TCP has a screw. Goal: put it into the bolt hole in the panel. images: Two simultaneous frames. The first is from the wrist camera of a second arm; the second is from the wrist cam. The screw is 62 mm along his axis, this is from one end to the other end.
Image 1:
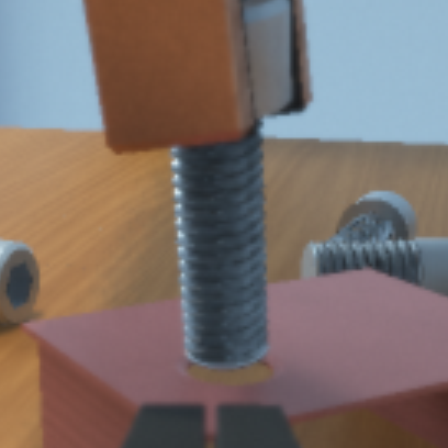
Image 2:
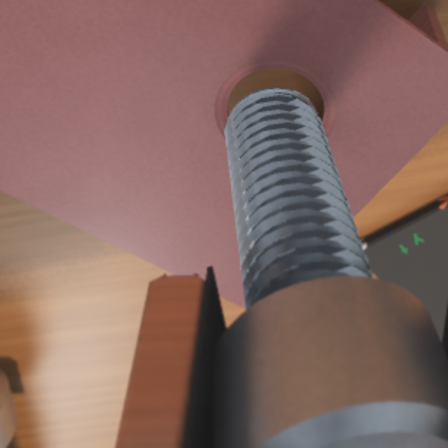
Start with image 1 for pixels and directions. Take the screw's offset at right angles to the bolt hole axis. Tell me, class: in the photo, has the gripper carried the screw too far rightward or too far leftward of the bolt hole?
It has carried it too far leftward.

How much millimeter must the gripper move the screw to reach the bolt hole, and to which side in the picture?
0.7 mm to the right

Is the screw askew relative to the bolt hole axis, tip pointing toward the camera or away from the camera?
away

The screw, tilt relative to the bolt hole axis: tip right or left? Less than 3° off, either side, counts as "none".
right

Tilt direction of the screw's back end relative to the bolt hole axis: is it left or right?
left

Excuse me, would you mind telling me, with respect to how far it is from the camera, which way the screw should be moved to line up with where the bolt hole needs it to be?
Nearer the camera

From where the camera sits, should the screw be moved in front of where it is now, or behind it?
in front
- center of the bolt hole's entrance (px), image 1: (230, 365)
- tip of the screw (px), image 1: (226, 351)
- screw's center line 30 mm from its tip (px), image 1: (219, 196)
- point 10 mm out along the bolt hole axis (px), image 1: (232, 313)
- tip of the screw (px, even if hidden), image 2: (272, 125)
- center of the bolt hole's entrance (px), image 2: (275, 113)
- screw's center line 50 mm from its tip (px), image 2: (332, 392)
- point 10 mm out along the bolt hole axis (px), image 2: (272, 147)
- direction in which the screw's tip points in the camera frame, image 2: [-0.19, -0.50, 0.84]
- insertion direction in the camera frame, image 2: [-0.02, -0.50, 0.87]
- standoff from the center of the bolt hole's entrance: 2.4 mm
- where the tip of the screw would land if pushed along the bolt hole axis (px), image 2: (273, 118)
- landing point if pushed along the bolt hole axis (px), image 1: (226, 363)

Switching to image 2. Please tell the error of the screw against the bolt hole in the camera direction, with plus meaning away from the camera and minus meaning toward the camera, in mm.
+1.0 mm

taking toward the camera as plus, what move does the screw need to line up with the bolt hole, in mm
+1.0 mm
